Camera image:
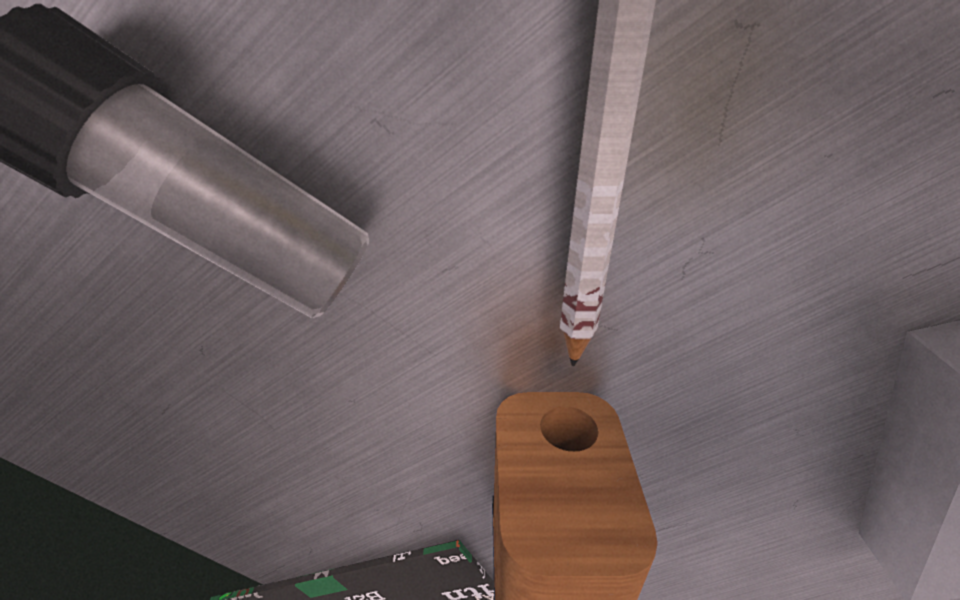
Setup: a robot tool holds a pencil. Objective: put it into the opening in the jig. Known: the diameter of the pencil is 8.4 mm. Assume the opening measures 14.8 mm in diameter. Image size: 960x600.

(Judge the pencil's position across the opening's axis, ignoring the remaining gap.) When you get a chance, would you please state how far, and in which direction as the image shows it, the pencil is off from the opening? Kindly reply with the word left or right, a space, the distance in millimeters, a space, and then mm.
left 1 mm

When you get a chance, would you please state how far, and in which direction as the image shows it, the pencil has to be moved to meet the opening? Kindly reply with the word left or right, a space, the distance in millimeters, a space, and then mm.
right 1 mm

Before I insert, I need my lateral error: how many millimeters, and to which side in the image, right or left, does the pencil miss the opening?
1 mm, left

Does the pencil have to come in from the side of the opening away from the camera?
Yes

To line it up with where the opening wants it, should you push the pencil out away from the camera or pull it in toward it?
Pull in

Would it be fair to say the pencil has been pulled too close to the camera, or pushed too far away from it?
pushed
